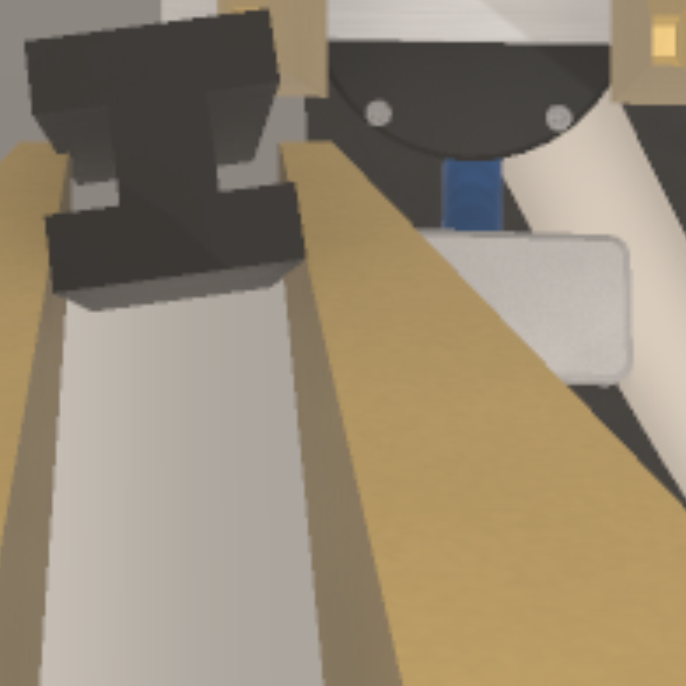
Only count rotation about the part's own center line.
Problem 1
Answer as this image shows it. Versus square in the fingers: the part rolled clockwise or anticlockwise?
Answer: Anticlockwise
